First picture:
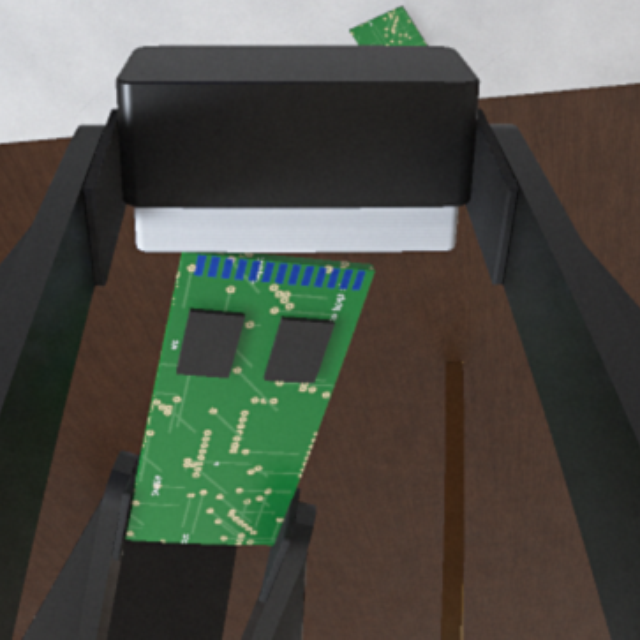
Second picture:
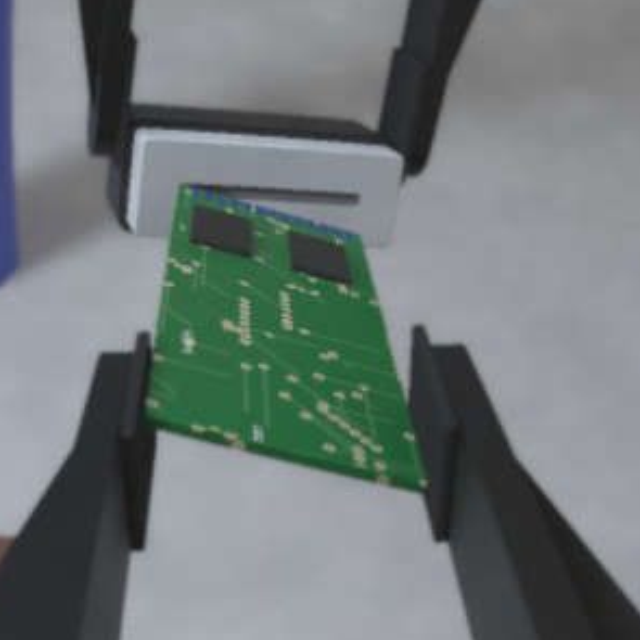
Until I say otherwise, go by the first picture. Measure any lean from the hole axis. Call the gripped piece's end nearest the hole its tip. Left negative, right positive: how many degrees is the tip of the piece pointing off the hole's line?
13°
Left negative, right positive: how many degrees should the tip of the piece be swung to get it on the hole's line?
-13°
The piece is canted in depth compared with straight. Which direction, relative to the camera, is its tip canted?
Toward the camera
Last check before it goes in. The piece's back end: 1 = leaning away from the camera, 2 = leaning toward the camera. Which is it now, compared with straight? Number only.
1
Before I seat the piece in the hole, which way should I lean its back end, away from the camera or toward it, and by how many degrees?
Toward the camera, by 6 degrees.
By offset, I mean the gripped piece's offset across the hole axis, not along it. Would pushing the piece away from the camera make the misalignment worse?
Yes
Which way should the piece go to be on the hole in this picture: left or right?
right
